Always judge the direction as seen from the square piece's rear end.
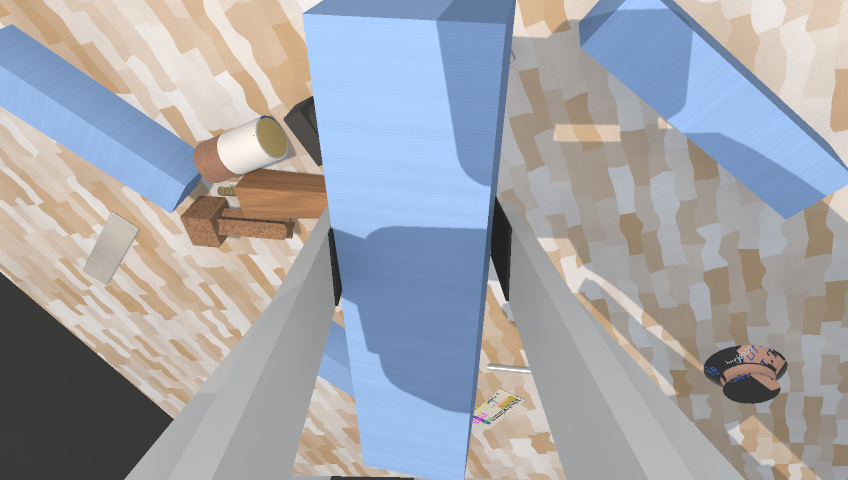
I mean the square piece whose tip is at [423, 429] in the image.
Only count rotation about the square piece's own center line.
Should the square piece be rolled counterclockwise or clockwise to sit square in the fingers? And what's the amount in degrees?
13 degrees counterclockwise
